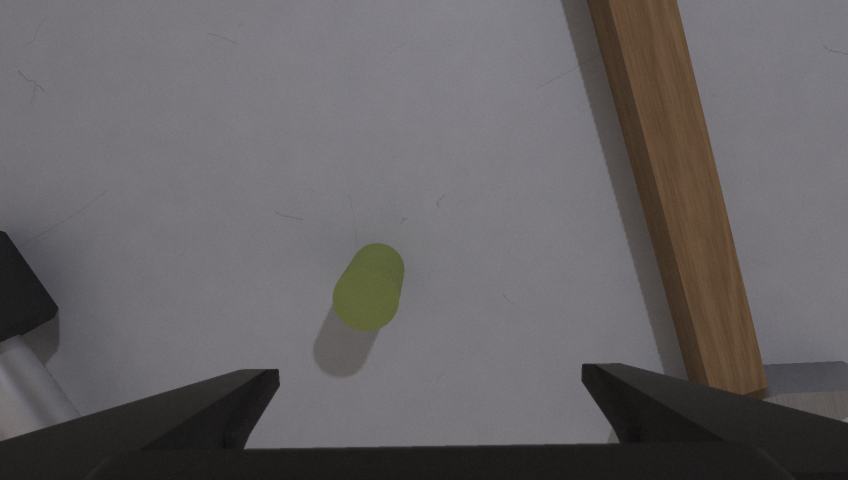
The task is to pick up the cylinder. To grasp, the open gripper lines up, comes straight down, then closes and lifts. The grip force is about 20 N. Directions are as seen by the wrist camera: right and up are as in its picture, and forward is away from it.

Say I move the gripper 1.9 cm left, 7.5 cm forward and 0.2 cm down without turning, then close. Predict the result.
A finger catches its edge, and pushes it aside.
